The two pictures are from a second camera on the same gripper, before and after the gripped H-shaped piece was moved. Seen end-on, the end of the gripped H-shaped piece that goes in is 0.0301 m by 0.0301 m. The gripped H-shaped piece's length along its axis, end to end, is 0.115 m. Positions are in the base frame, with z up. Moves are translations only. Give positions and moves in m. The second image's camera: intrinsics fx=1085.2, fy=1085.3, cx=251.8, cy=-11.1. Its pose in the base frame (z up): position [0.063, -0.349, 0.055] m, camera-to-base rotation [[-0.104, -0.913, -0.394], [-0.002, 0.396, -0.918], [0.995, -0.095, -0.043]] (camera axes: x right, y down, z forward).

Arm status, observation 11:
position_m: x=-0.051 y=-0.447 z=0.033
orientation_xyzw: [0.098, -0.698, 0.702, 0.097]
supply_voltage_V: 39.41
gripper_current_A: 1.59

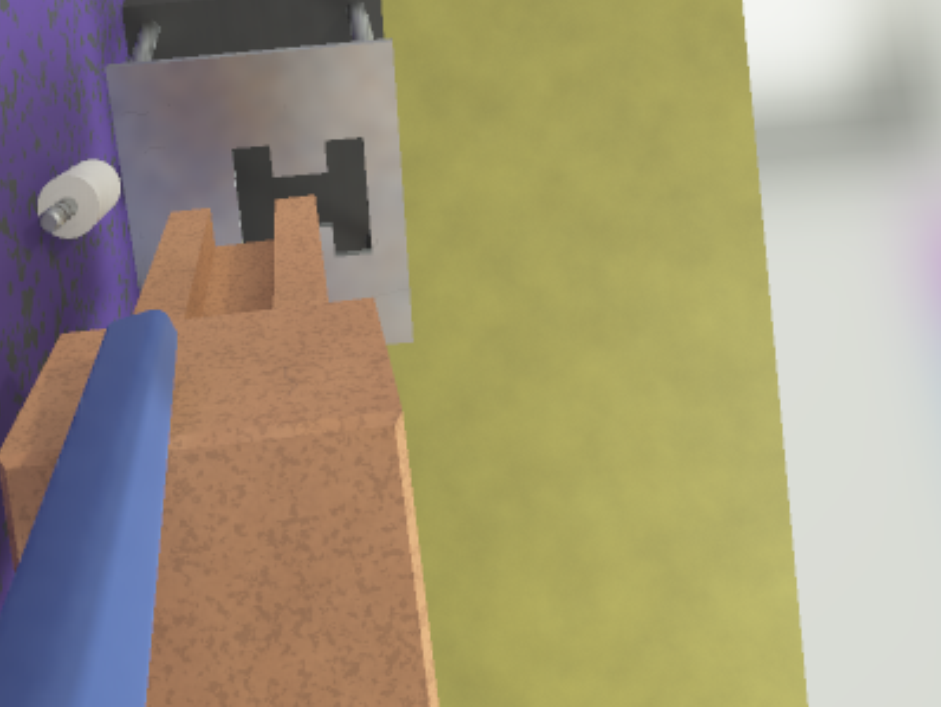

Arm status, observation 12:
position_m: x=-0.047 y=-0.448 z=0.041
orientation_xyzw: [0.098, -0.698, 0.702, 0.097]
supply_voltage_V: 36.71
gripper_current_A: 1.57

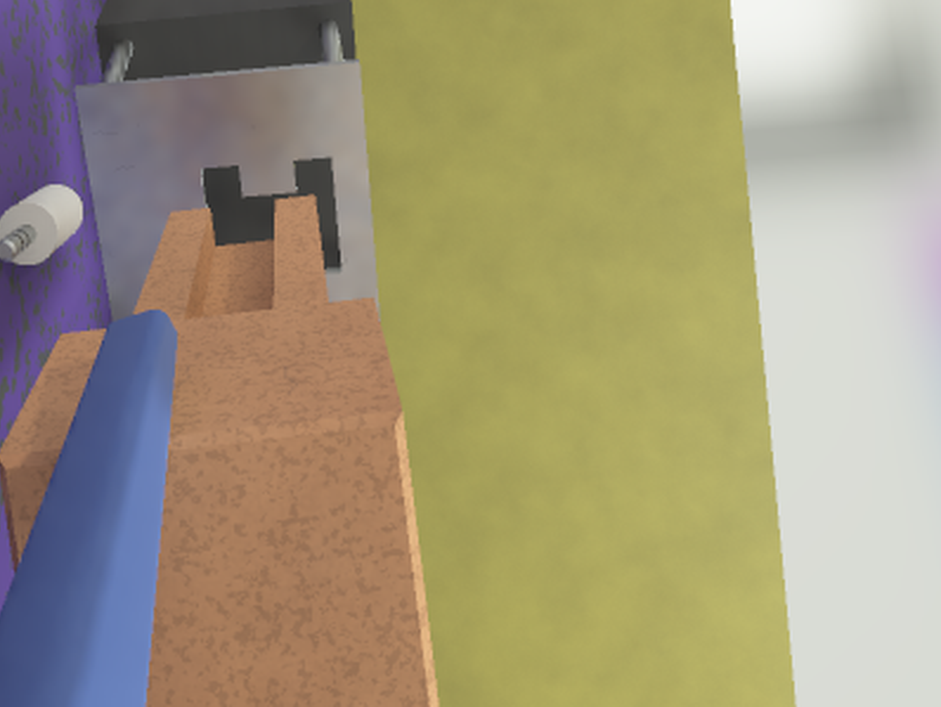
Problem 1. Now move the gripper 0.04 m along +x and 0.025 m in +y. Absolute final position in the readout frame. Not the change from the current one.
x=-0.007 y=-0.423 z=0.041
